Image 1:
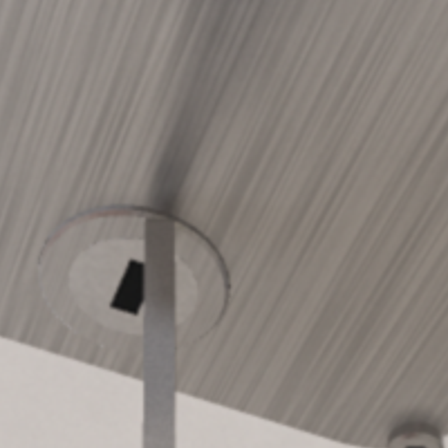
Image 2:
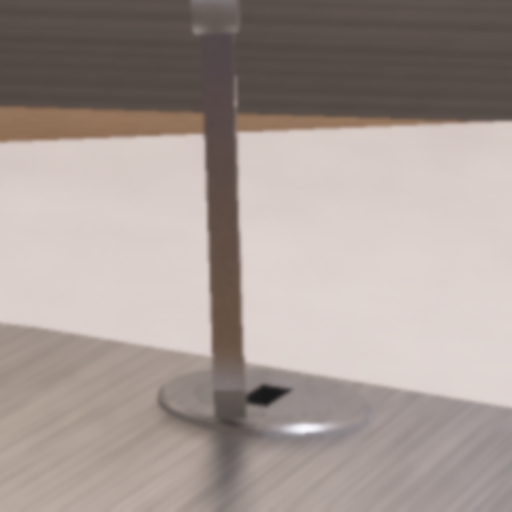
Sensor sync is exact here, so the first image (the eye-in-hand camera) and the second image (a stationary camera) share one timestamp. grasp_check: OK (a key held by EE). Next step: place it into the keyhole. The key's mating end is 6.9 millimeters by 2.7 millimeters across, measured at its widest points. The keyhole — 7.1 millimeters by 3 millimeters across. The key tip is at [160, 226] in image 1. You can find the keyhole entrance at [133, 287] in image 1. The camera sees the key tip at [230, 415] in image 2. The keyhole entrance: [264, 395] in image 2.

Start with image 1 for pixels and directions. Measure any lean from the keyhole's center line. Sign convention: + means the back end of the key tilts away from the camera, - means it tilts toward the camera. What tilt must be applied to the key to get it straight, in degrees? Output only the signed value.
-2.6

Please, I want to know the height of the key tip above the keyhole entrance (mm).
0

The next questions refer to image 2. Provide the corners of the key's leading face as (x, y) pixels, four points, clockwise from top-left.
[215, 413], [246, 412], [246, 418], [214, 418]

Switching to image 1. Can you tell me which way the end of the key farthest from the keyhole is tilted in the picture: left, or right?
Right

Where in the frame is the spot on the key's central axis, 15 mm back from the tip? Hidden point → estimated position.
[160, 344]

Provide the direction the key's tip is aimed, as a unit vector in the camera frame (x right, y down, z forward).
[-0.06, -0.83, 0.55]

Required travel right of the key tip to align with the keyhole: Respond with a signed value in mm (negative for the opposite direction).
-2

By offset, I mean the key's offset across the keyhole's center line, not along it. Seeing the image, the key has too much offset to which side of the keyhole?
The right

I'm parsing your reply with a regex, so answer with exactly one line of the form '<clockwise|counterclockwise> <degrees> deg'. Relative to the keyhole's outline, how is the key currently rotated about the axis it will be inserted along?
counterclockwise 19.7 deg

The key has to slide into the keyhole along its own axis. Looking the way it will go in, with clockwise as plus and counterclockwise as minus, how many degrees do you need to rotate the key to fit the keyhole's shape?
+19.7°

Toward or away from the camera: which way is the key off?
Toward the camera

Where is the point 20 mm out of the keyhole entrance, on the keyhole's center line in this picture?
[110, 435]

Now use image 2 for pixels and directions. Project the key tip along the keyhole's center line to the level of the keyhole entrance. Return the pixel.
[230, 419]

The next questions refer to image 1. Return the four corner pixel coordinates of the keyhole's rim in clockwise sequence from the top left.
[130, 257], [158, 267], [136, 315], [108, 306]

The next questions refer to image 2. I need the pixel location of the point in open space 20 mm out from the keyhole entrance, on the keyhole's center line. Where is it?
[278, 177]

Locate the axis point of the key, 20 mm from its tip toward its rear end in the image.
[222, 187]

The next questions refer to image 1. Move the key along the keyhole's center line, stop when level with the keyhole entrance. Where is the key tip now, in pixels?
[160, 224]
